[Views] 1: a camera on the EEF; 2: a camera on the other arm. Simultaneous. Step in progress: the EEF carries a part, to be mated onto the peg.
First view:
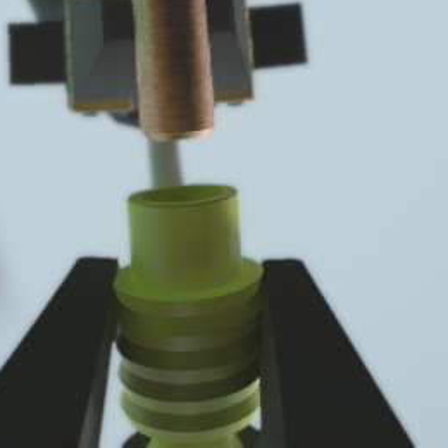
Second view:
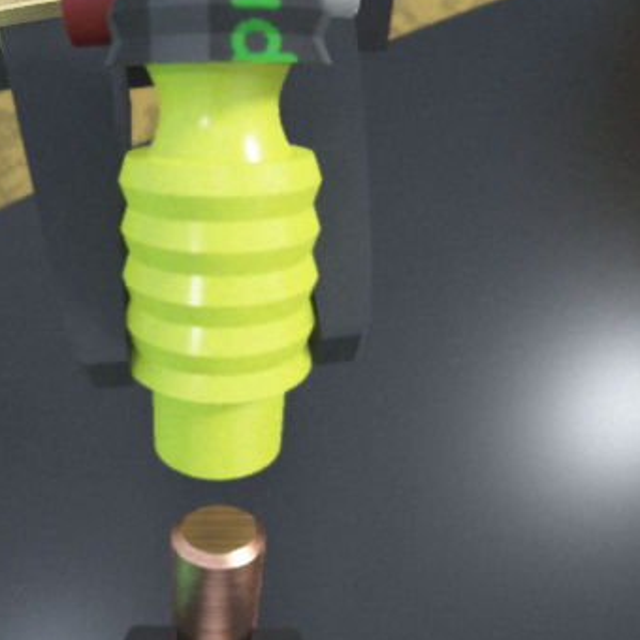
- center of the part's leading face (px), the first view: (182, 193)
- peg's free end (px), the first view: (178, 137)
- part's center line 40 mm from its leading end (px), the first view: (192, 412)
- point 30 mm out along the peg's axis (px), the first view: (187, 303)
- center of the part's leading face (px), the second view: (217, 442)
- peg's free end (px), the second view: (218, 528)
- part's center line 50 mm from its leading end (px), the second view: (218, 55)
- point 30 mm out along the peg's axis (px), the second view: (224, 319)
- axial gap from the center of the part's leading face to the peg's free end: 8.0 mm
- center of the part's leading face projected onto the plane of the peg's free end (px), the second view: (216, 488)
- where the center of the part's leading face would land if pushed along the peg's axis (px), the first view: (179, 142)
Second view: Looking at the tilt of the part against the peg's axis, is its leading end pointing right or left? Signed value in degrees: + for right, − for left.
0
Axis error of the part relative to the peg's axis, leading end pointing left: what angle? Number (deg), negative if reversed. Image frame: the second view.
0
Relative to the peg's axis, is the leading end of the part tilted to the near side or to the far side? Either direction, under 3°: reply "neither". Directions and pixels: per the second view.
neither
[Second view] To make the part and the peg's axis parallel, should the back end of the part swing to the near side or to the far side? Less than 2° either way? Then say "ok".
ok
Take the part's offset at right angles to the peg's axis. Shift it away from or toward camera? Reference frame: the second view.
Toward
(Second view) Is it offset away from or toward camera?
Away
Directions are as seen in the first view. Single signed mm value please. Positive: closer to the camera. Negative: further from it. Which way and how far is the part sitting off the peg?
8.7
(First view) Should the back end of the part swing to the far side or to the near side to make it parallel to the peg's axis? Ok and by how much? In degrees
near side, 1°
